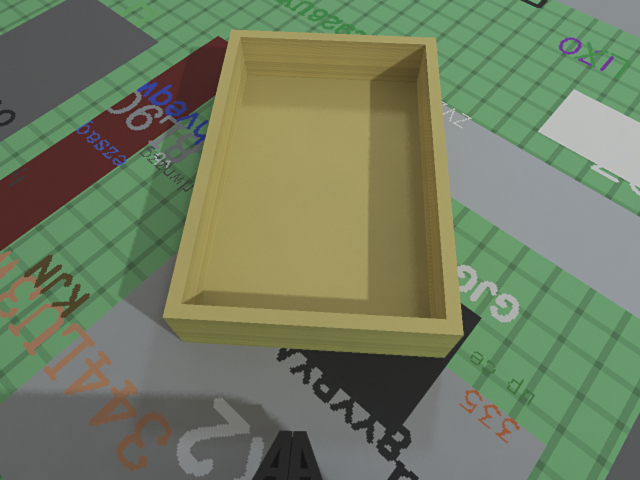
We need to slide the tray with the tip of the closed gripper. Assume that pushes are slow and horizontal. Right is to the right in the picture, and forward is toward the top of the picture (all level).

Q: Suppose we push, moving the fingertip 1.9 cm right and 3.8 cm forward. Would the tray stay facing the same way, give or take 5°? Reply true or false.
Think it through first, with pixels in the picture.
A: The push goes from [293, 450] to [362, 309].
In the picture, it goes mostly up.
The center of mass is at [323, 179].
The push's line passes right of the center of mass.
Pushing up, right of the center of mass, turns it counterclockwise.
Answer: false

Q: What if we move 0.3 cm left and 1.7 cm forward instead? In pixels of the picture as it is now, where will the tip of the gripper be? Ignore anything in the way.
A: [284, 380]

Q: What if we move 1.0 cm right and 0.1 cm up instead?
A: [334, 450]
